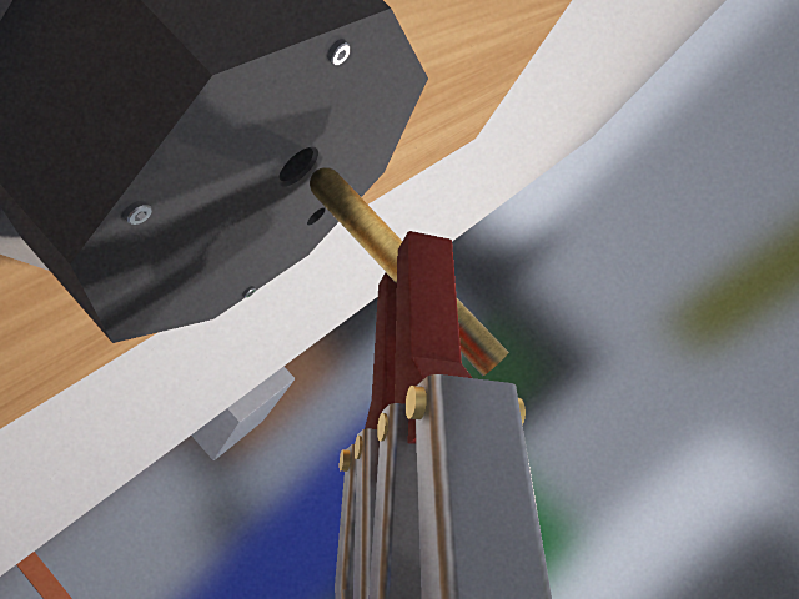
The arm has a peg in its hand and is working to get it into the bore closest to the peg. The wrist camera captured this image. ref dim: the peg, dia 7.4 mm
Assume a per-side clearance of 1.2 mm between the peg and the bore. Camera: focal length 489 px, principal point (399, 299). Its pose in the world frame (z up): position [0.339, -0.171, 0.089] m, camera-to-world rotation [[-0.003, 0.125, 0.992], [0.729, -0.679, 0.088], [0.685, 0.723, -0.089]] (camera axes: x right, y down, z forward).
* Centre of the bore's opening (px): (298, 167)
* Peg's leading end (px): (315, 173)
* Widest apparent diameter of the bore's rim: 45 px
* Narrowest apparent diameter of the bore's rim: 19 px
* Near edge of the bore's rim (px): (291, 160)
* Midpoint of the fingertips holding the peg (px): (412, 264)
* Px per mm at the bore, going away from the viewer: 2.0
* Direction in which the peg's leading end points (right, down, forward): [-0.67, -0.73, 0.14]
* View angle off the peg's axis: 64.7°
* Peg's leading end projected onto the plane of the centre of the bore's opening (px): (311, 168)
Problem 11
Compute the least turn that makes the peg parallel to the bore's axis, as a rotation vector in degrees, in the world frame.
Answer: [-1, 3, 0]
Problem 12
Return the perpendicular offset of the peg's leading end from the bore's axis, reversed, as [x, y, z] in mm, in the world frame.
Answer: [-5.0, -2.5, 0.0]
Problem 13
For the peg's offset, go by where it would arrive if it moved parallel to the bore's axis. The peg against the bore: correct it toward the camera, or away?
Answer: toward the camera
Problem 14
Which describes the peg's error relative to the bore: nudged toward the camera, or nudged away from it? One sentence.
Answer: It's nudged away from the camera.
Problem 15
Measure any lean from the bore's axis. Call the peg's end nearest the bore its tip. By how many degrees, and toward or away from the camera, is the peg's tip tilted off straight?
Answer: 3.2 degrees, away from the camera.
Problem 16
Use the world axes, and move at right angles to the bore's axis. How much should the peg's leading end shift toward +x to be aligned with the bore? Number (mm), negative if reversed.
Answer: -5.0
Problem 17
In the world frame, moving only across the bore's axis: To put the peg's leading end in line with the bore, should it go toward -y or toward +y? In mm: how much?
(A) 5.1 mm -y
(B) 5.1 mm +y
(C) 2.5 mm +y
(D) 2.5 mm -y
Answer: D
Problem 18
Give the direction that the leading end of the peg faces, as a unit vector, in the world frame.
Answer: [0.05, 0.01, -1.00]
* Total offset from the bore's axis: 5.6 mm
